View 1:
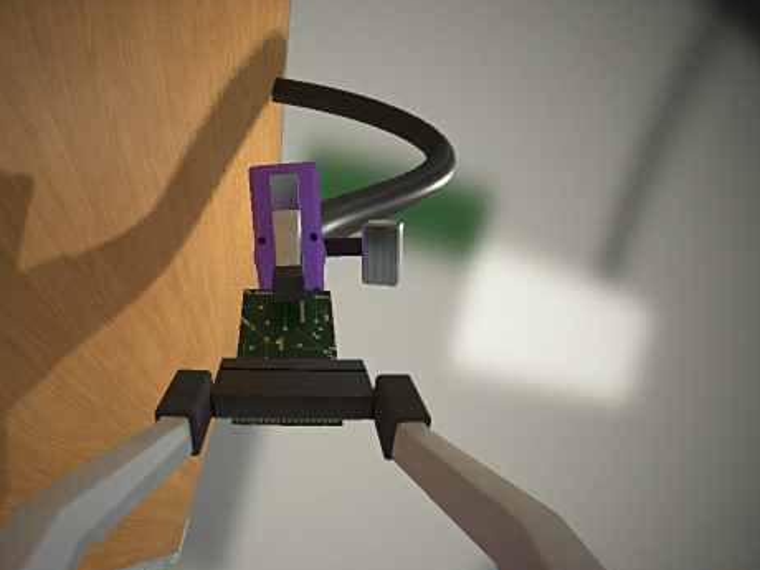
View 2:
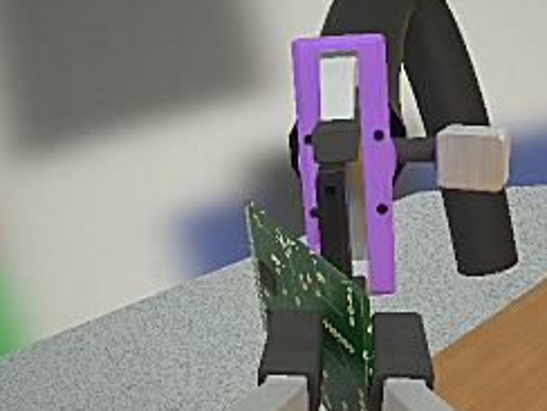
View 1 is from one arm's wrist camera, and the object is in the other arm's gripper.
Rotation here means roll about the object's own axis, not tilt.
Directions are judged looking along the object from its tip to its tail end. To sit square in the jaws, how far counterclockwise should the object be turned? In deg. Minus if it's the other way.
+7
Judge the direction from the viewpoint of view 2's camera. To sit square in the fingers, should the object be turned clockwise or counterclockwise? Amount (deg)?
Clockwise, 7°
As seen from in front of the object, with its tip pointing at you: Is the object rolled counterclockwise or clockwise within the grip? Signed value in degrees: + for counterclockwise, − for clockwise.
-7
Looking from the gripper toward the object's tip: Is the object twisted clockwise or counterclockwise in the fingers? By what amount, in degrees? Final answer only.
Counterclockwise, 7°
